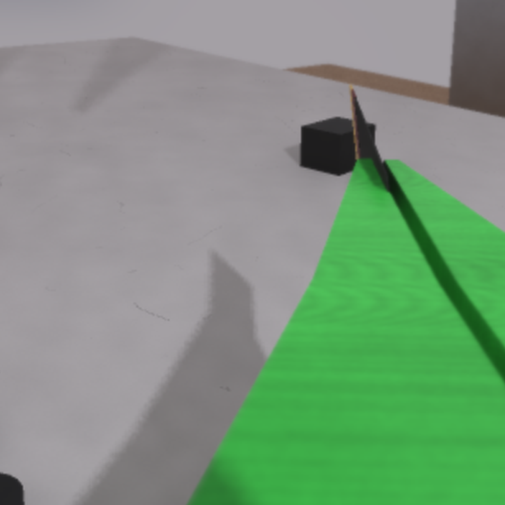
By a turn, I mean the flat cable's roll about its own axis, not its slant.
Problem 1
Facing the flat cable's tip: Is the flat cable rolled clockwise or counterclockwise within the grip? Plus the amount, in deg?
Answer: clockwise, 9°
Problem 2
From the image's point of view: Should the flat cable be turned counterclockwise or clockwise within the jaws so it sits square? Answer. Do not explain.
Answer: clockwise
